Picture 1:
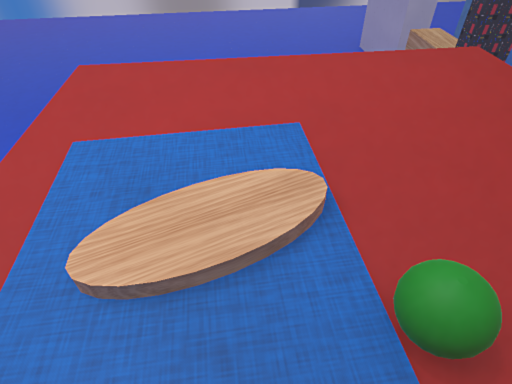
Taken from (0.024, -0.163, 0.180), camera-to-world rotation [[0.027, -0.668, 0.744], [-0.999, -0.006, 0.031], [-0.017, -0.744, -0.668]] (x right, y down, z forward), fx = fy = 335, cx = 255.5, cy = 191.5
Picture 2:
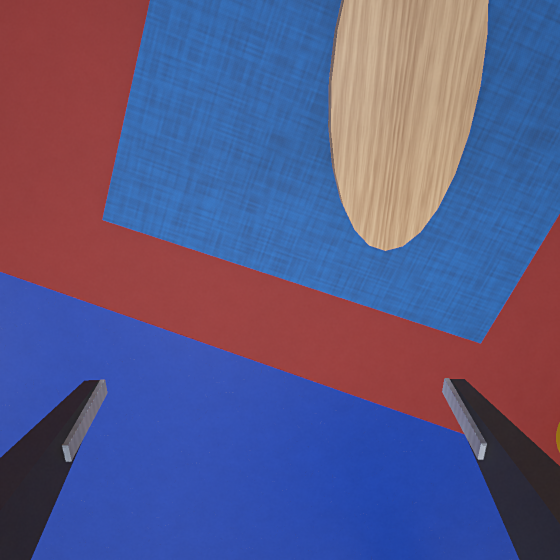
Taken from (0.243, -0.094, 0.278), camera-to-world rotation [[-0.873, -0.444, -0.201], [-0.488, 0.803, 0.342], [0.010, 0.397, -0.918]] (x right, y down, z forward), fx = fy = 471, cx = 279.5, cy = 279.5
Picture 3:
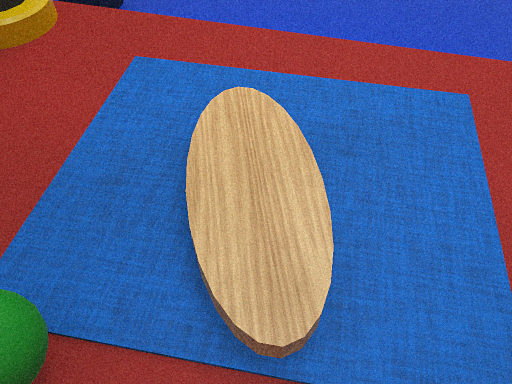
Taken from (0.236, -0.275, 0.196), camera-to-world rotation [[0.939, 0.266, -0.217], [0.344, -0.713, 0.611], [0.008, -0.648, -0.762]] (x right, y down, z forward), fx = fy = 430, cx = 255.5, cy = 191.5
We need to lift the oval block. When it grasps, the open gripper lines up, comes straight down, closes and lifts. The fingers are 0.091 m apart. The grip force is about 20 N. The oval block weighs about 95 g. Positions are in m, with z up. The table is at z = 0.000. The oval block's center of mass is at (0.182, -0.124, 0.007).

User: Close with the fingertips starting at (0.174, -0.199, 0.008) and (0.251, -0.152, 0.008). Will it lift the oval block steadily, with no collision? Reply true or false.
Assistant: true
